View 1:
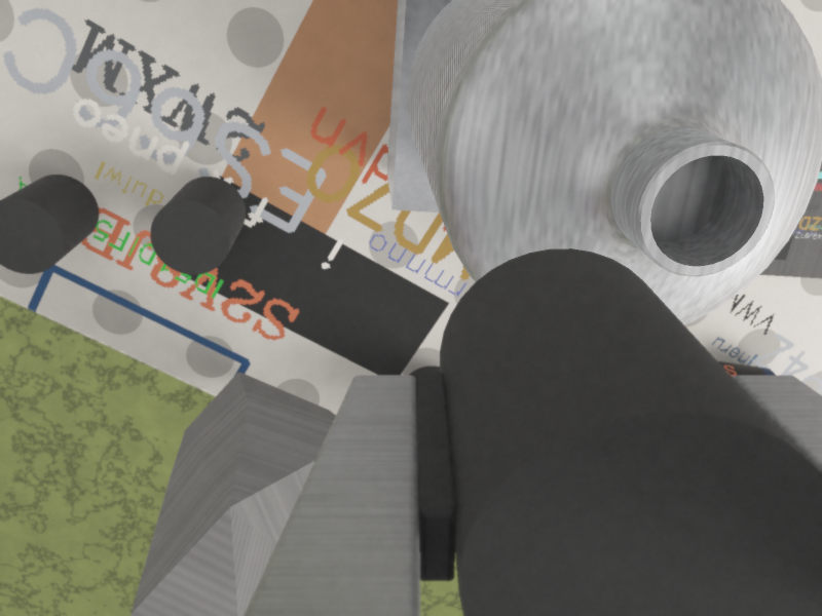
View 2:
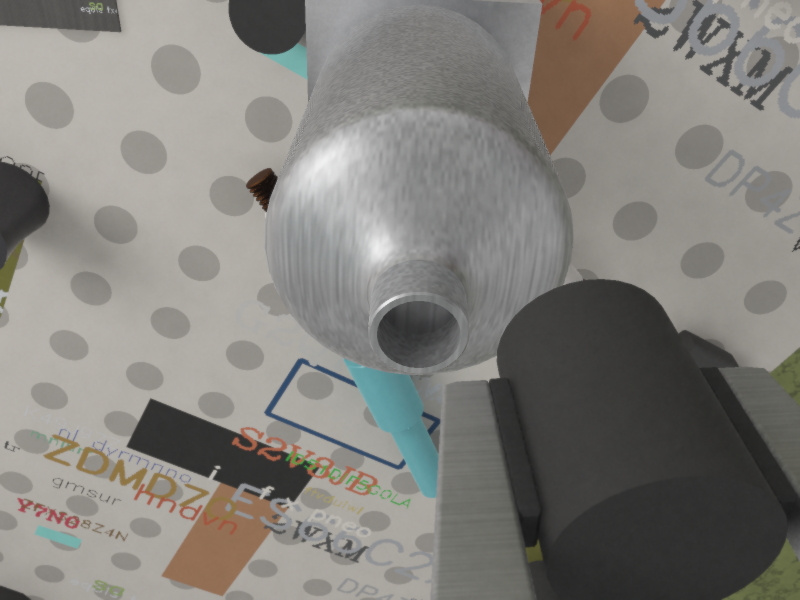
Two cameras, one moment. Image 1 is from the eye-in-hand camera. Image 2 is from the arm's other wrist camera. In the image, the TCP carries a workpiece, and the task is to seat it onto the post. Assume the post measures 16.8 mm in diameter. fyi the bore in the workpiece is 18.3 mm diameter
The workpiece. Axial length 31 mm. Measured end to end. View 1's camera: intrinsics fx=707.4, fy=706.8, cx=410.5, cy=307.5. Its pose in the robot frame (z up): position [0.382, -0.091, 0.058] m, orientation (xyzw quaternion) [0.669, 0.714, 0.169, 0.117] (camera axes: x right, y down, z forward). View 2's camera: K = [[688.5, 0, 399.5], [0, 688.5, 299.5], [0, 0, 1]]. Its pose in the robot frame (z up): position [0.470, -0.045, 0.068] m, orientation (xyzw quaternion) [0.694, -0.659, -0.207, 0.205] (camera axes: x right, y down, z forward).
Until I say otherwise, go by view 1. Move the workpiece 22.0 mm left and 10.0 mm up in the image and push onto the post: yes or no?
No. That move goes the wrong way. Swing the workpiece's back end 3° right, pivoting on its leading end. Shift the workpiece 22.0 mm right and 10.0 mm up in the image. Then push it straight on.
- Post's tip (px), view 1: (707, 212)
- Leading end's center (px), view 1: (553, 356)
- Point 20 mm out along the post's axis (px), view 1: (801, 271)
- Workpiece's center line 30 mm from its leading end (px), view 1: (643, 564)
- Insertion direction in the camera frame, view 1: [-0.06, -0.40, 0.92]
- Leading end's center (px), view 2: (582, 349)
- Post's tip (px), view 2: (418, 335)
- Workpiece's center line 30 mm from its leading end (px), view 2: (660, 543)
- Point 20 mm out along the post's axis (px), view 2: (419, 421)
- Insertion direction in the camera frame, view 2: [0.02, -0.56, 0.83]
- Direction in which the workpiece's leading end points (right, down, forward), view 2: [-0.04, -0.58, 0.81]
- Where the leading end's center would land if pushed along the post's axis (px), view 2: (560, 281)
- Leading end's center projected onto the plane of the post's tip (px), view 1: (520, 293)

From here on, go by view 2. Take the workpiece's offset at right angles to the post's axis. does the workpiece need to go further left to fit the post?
yes

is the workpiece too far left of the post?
no
